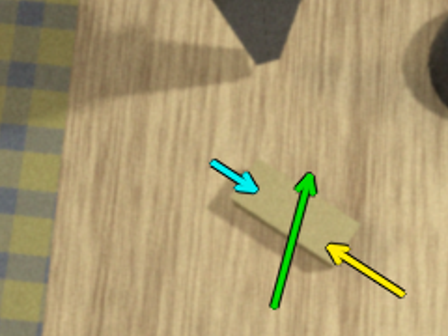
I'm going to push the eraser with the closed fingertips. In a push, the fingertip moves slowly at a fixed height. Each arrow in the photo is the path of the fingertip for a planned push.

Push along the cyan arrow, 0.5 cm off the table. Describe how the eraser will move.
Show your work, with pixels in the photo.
The push goes from (213, 163) to (254, 189).
In the photo, it goes mostly right.
The center of mass is at (295, 214).
The push's line passes through the center of mass.
Pushing right, through the center of mass, slides it with almost no turn.
Answer: It slides along with almost no turn.
